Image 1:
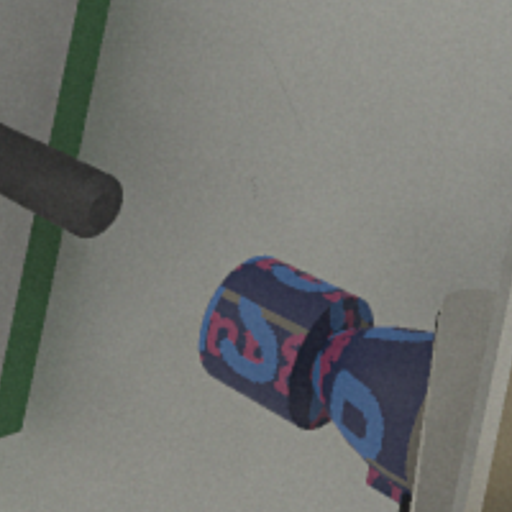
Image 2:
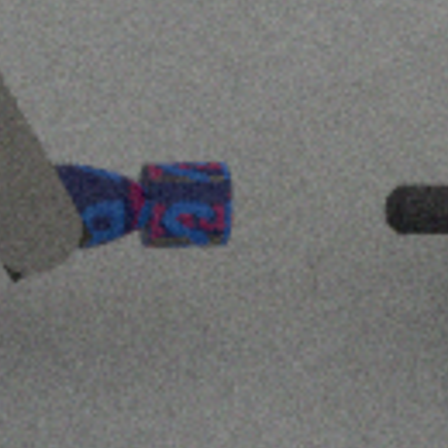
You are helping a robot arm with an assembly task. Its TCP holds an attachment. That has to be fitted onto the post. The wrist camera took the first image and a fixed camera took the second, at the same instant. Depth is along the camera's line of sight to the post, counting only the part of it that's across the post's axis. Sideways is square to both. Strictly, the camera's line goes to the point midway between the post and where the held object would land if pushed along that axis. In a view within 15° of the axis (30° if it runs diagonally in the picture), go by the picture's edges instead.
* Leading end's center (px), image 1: (244,316)
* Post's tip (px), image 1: (104,210)
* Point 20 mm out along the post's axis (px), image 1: (205,261)
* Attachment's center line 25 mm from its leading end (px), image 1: (413,403)
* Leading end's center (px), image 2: (224,203)
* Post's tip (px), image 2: (388,210)
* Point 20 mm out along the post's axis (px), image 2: (276,212)
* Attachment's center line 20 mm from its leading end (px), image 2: (109,206)
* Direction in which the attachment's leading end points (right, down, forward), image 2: [0.92, 0.02, 0.40]
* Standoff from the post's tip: 28 mm
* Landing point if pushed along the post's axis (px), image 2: (384,200)
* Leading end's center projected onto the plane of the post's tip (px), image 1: (95,236)
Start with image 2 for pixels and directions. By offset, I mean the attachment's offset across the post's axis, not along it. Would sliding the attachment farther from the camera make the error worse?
Yes
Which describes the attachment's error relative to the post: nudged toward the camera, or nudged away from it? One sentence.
It's nudged away from the camera.
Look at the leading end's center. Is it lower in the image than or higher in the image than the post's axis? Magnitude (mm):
Higher, 2 mm
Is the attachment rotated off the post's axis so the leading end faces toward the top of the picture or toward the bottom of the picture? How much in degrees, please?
Up, 0.2 deg
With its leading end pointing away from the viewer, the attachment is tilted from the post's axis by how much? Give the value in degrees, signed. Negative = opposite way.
0.6
